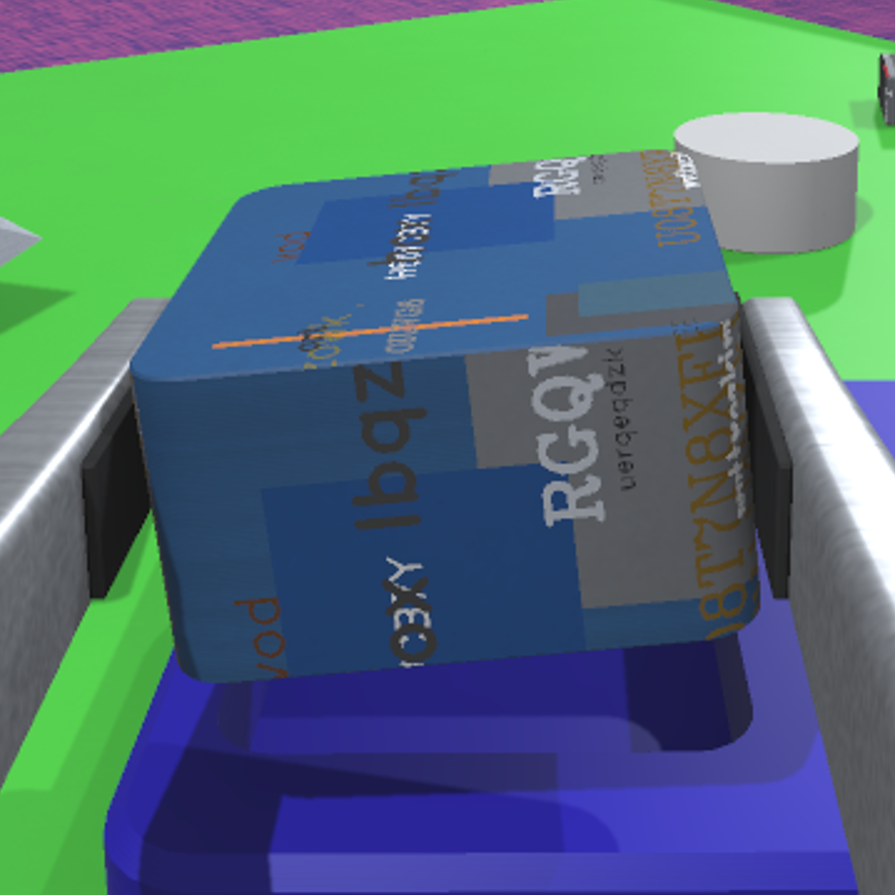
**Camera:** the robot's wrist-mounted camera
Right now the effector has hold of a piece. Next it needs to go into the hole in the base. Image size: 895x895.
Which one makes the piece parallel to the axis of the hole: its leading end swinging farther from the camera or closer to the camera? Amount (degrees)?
0°

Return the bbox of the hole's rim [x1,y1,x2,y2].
[202, 472, 762, 754]

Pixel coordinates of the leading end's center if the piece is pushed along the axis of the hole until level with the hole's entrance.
(482, 679)

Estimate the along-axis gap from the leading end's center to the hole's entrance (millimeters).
16.8 mm

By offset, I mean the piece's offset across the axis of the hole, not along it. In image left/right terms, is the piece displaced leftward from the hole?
Yes

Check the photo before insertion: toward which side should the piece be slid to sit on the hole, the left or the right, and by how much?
The right, 1.0 mm

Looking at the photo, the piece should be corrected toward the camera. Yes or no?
No

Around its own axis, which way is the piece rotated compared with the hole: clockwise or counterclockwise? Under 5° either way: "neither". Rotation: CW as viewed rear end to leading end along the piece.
neither

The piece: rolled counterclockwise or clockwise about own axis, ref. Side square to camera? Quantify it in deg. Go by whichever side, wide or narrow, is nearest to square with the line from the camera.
Clockwise, 6°

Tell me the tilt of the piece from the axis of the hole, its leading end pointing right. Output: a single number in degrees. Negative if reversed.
6

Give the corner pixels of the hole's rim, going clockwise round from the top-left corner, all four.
(296, 474), (703, 472), (762, 751), (202, 754)

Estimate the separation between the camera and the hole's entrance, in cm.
15.5 cm

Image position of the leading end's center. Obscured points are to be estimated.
(480, 505)

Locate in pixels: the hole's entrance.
(492, 591)
